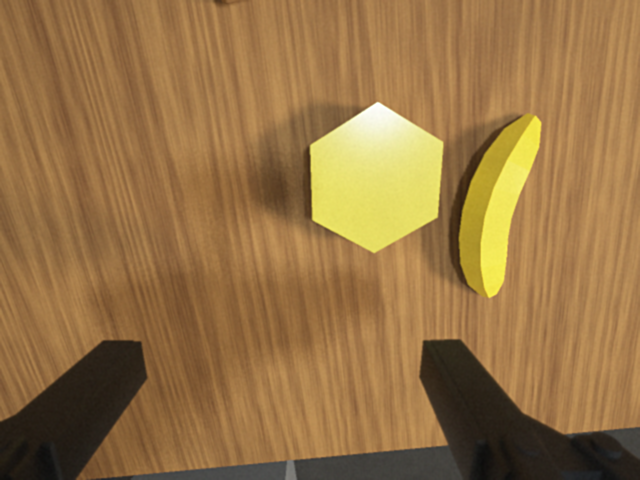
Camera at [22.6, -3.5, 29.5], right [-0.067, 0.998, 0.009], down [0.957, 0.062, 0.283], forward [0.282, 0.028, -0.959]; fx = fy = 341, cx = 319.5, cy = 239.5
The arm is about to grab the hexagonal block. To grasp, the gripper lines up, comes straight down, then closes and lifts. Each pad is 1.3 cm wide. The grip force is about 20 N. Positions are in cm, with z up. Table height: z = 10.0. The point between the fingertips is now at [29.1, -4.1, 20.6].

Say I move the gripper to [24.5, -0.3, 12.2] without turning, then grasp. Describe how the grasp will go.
It's held firmly, and lifts cleanly.
